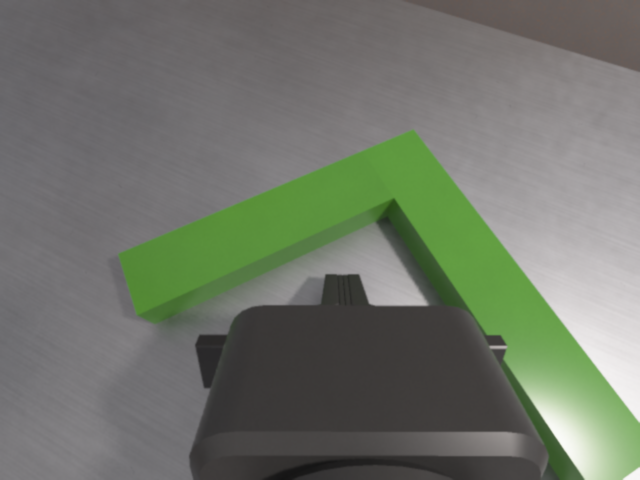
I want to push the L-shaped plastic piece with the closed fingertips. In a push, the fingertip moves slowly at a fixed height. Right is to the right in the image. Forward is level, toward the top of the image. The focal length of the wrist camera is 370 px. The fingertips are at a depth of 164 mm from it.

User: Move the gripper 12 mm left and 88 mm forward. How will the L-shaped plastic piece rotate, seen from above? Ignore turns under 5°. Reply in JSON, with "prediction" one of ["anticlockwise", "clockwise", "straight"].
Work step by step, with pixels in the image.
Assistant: The push goes from (342, 282) to (315, 126).
In the image, it goes mostly up.
The center of mass is at (382, 260).
The push's line passes left of the center of mass.
Pushing up, left of the center of mass, turns it clockwise.
Answer: {"prediction": "clockwise"}

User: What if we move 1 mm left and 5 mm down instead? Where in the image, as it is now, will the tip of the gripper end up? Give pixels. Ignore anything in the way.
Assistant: (340, 286)
